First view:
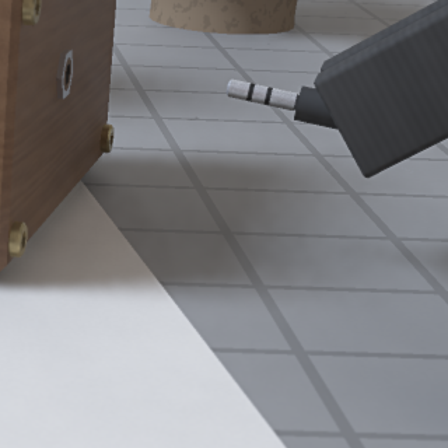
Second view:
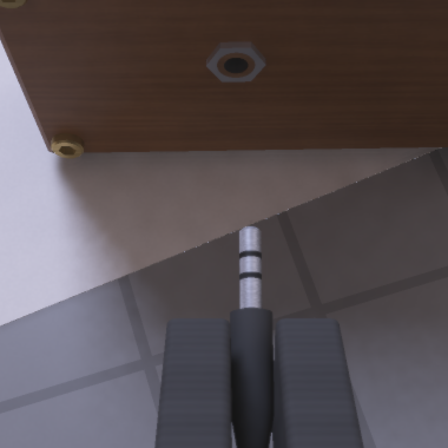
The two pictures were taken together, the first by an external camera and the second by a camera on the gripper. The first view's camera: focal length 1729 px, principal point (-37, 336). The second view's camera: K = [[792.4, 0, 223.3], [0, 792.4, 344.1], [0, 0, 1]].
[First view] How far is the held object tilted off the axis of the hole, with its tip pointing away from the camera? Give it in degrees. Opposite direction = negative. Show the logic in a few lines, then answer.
If it were straight, the held object would be seen about 84° from end-on
It's seen about 85° from end-on
Its back end leans 85 - 84 = 1° further from the camera, so its tip points nearer to the camera
So: -1
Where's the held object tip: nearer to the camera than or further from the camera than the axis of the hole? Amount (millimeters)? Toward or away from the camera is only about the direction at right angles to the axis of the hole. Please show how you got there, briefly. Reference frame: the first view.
The first view: tip at (227, 87), hole at (67, 74)
The second view: tip at (250, 229), hole at (236, 65)
Let g be the gap along the axis, d the offset away from the first view's camera, and s the offset downward in the first view
s ≈ -0.5 mm
In the first view it looks 31.5 mm out along the axis: 0.98 g + 0.19 d = 31.5
In the second view it looks 2.1 mm across the axis (right is positive): 0.98 d - 0.19 s = 2.1
Solving: g = 31.7 mm, d = 2.0 mm
So: Further, 2.0 mm
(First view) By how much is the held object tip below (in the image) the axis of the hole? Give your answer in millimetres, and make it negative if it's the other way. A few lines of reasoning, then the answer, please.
Tip at (227, 87), hole at (67, 74)
Gap along the axis ≈ 31.7 mm
Pushed straight in, it lands at (69, 71)
Its miss has a component of 2.7 px toward the top of the picture
Scale that way ≈ 5.05 px/mm
Offset = 2.7 / 5.05 = 0.5 mm
So: -0.5
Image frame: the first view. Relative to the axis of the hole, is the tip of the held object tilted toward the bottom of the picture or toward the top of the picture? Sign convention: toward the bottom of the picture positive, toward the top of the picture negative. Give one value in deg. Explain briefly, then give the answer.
Tip at (227, 87)
10 mm back along its center line: (277, 98)
If it were straight, that would be at (278, 92)
The difference has a component of 6.0 px toward the bottom of the picture
At about 5.18 px/mm, that's 6.0 / 5.18 = 1.2 mm
Its back end leans asin(1.2 / 10) = 7° that way, so its tip points toward the top of the picture
So: -7
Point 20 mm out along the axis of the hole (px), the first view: (166, 84)
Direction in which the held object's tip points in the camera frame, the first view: [-0.95, -0.24, 0.19]
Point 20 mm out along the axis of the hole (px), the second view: (236, 165)
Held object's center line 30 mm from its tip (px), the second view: (252, 414)
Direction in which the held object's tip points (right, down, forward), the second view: [0.00, -0.98, 0.20]
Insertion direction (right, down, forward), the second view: [0.00, -0.95, 0.32]
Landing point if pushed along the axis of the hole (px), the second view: (248, 64)
